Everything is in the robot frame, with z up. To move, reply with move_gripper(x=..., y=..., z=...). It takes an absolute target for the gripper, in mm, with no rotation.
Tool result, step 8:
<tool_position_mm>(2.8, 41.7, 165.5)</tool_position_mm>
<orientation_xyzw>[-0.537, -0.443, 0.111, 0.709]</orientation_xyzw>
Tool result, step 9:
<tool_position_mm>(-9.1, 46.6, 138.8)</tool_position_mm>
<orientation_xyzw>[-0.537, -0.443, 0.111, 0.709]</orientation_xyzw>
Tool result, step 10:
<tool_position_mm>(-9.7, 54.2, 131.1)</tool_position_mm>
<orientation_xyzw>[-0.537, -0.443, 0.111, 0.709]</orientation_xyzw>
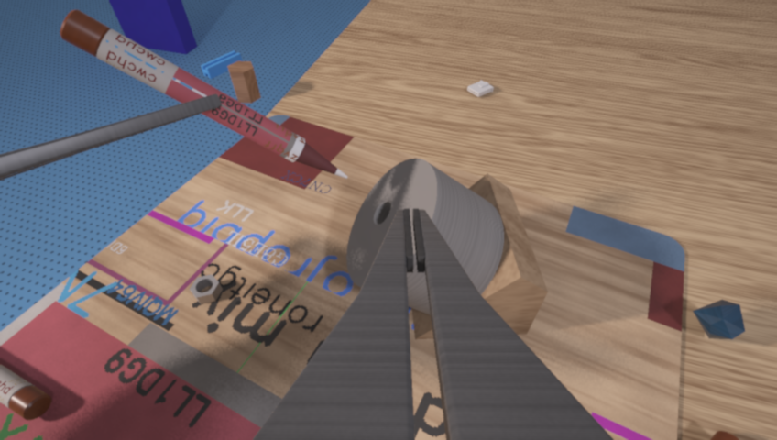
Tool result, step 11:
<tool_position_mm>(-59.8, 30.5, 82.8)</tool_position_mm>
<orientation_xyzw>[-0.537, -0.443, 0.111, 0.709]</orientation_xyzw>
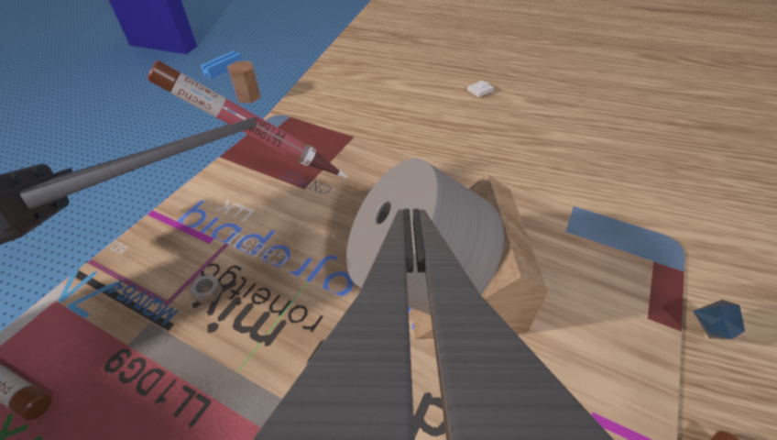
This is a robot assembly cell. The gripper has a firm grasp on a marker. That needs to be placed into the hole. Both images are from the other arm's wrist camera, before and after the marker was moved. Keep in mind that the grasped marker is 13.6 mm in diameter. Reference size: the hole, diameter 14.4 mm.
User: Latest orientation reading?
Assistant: [-0.537, -0.443, 0.111, 0.709]
